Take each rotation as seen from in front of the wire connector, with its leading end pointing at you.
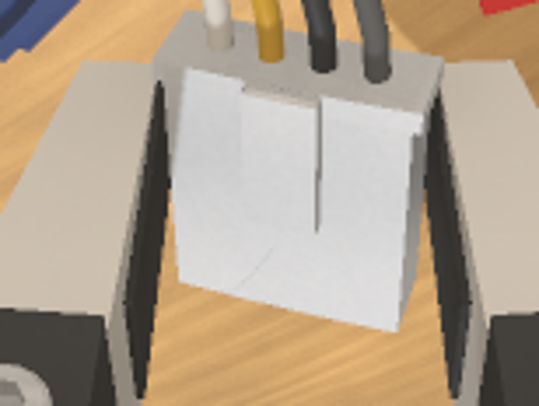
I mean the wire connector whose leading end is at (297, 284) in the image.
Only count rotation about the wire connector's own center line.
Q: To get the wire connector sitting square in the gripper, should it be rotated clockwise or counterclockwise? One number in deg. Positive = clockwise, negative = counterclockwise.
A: 18
